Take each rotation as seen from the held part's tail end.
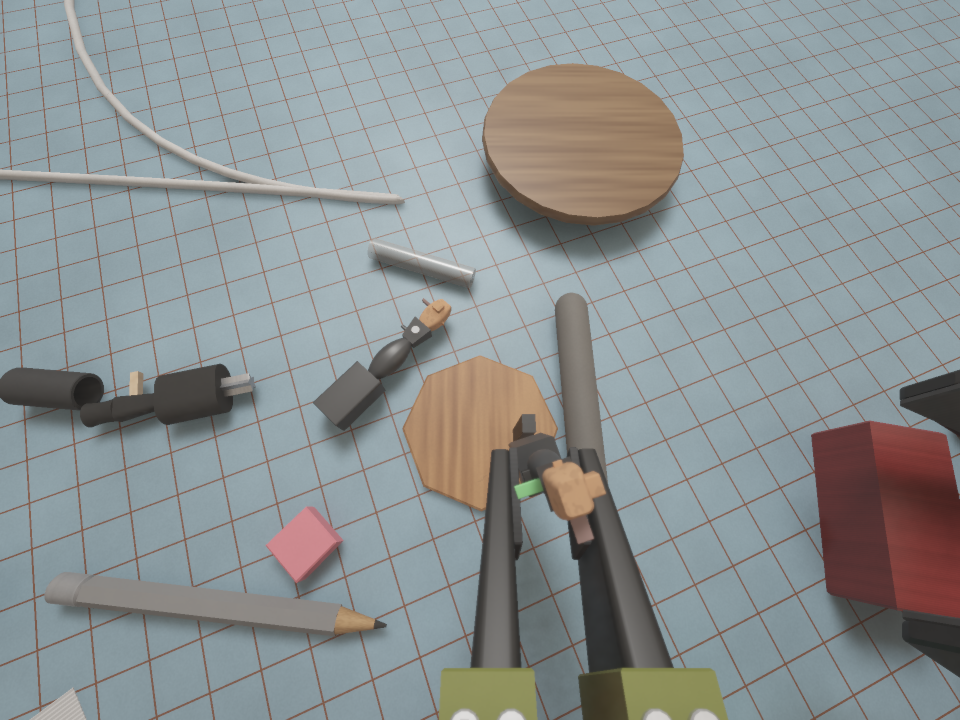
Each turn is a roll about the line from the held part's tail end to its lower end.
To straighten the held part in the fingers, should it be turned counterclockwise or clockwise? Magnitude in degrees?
18° clockwise
